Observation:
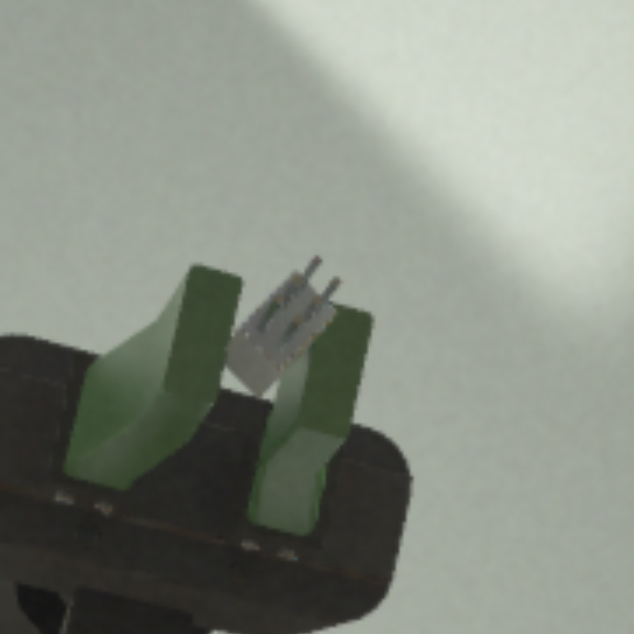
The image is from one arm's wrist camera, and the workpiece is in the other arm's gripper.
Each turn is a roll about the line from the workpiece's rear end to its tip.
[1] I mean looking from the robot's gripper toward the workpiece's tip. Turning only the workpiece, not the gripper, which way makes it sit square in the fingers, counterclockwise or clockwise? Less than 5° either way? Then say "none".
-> Clockwise

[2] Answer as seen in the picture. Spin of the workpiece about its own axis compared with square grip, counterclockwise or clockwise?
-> Clockwise
